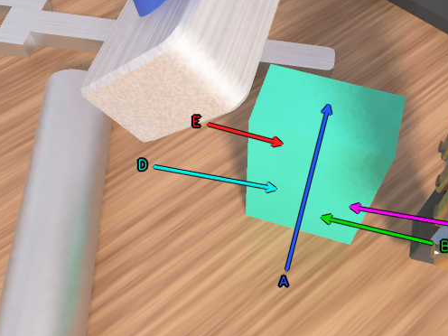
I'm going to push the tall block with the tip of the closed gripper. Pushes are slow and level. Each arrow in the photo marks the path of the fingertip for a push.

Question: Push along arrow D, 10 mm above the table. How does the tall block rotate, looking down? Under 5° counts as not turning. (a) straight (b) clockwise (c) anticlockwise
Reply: a

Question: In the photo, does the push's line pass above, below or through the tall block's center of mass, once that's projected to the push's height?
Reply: Through it

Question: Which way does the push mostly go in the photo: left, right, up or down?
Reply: right

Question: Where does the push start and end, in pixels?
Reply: From (154, 166) to (274, 188)
